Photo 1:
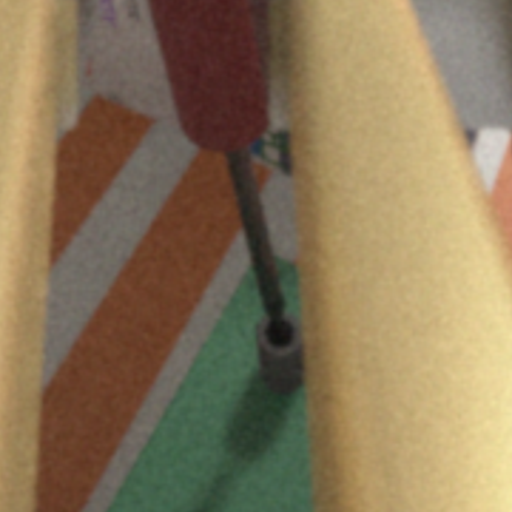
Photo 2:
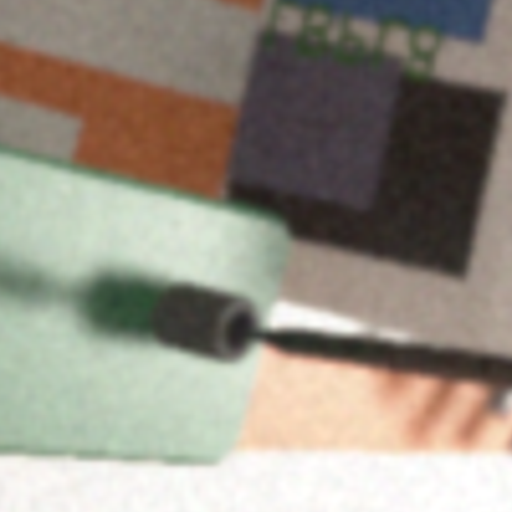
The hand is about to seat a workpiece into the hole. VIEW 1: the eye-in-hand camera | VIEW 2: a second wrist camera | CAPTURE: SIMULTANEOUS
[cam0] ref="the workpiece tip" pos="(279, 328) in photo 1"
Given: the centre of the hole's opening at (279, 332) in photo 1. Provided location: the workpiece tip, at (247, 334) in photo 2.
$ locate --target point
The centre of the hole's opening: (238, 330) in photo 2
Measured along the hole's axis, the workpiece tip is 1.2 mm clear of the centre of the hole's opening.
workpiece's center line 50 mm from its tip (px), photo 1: (211, 47)
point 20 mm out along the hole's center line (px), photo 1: (270, 229)
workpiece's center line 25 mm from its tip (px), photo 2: (471, 367)
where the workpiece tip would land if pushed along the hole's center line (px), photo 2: (237, 331)
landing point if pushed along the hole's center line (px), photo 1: (280, 334)
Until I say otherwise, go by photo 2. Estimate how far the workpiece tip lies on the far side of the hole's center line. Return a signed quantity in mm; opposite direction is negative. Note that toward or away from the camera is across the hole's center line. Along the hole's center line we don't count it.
0
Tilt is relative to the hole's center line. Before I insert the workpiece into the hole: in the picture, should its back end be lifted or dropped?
Dropped
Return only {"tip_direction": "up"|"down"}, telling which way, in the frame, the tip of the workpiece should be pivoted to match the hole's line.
{"tip_direction": "up"}
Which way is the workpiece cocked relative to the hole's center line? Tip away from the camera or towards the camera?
away
